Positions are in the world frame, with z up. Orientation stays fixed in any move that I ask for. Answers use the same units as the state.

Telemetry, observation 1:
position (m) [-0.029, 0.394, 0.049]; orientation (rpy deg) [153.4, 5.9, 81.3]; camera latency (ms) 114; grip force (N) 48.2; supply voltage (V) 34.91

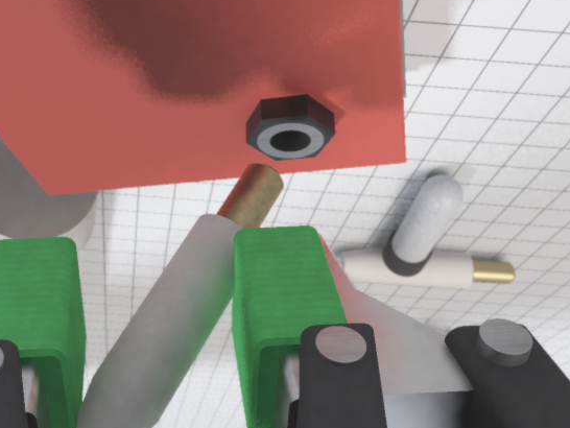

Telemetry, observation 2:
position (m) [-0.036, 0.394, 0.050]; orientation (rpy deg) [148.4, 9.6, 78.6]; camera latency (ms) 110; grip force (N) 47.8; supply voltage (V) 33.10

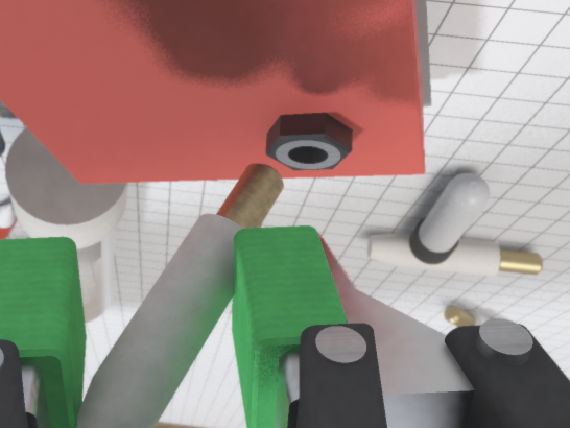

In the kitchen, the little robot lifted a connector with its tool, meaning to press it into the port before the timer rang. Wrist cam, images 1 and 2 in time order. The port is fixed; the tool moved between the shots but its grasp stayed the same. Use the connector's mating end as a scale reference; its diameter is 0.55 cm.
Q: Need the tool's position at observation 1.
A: [-0.029, 0.394, 0.049]
